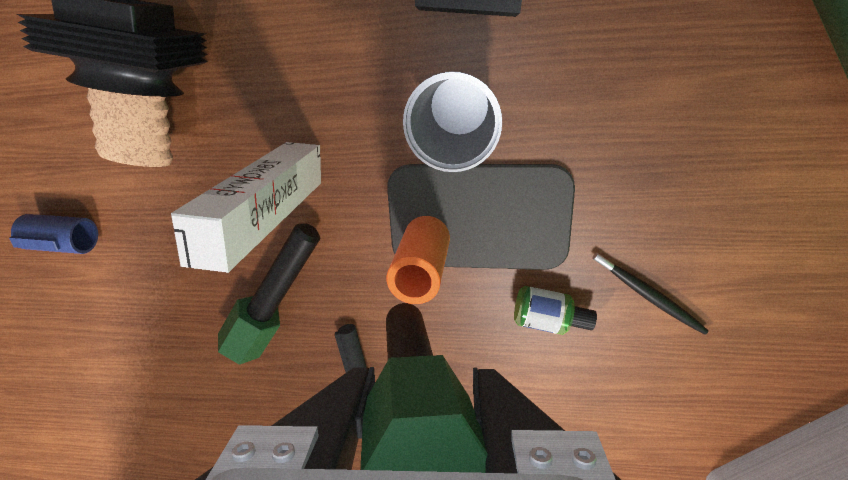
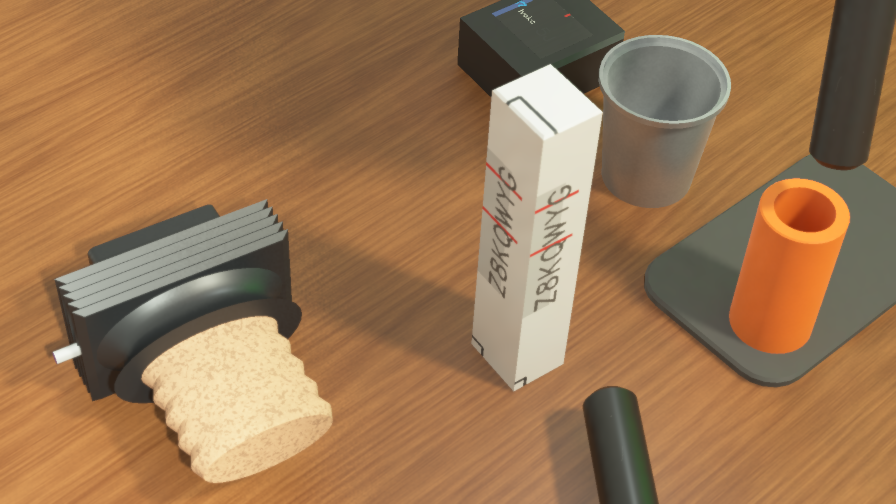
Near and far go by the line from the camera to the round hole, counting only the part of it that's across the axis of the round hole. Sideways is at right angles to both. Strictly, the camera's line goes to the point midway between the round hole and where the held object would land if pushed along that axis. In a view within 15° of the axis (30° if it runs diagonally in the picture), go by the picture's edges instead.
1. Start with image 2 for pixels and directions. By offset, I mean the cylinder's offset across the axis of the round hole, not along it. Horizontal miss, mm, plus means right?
4 mm
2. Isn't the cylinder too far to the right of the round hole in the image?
Yes
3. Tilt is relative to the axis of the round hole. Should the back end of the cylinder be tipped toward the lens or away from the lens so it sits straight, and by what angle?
Toward the lens, 19.3°
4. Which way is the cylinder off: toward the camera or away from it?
Toward the camera, 2 mm.
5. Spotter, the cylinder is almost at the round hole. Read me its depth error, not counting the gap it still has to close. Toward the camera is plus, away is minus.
+2 mm
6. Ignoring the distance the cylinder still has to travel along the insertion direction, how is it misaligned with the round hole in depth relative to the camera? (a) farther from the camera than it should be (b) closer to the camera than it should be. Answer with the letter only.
b
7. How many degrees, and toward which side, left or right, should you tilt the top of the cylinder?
6.4 degrees, right
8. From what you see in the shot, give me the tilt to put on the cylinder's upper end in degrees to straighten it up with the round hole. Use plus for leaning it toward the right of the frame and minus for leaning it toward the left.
6.4°
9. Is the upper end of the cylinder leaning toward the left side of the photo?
Yes
